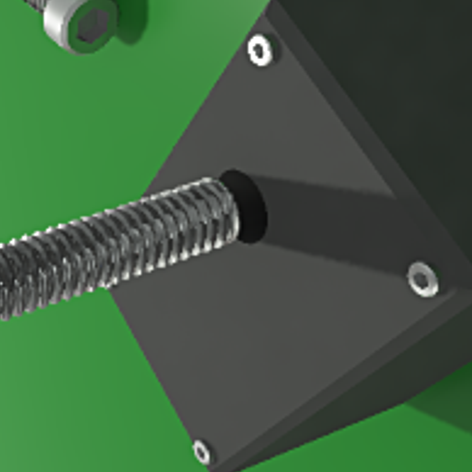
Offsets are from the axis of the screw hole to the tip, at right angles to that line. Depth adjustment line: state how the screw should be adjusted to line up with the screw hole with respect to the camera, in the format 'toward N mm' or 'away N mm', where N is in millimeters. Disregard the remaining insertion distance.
toward 1.1 mm
